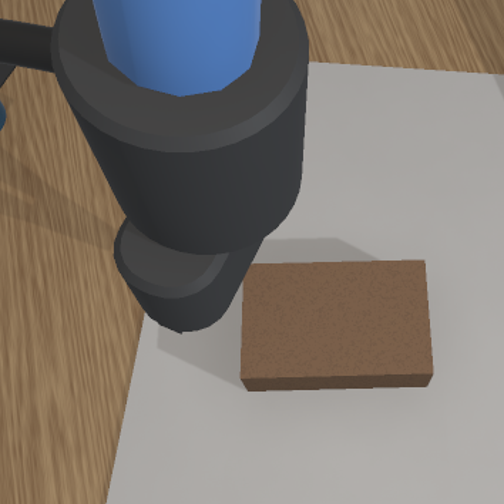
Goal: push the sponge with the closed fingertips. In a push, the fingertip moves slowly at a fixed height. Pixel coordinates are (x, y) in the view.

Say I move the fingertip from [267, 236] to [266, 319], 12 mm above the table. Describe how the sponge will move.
It slides, and turns counterclockwise by about 25° (seen from above).
